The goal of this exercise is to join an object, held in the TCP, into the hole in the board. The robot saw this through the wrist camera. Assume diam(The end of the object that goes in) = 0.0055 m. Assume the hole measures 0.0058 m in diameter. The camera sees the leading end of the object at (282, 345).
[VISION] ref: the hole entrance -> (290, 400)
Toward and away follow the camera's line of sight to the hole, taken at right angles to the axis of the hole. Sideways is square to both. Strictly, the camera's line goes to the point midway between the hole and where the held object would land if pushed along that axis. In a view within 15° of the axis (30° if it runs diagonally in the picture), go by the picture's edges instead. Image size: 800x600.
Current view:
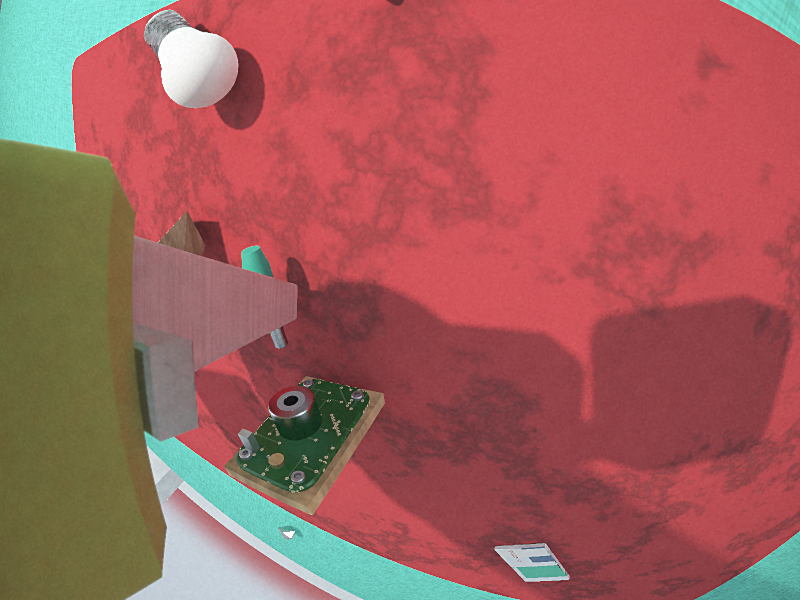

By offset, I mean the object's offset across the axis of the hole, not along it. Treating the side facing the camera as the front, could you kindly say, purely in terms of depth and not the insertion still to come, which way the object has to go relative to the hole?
Toward the front

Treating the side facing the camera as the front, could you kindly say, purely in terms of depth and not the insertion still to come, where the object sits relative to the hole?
Behind it

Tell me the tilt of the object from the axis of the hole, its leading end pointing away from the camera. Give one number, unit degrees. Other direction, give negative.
4

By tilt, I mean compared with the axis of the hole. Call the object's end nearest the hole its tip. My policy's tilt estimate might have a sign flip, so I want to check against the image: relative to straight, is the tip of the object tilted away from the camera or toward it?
The tip is tilted away from the camera.

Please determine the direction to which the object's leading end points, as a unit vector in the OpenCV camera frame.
[0.11, 0.85, 0.52]

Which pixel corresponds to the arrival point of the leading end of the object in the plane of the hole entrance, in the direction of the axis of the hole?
(290, 370)

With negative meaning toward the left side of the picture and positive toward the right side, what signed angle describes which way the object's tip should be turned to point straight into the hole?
-2°

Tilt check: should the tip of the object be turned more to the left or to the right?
left

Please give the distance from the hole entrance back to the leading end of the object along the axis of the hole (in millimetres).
12.5
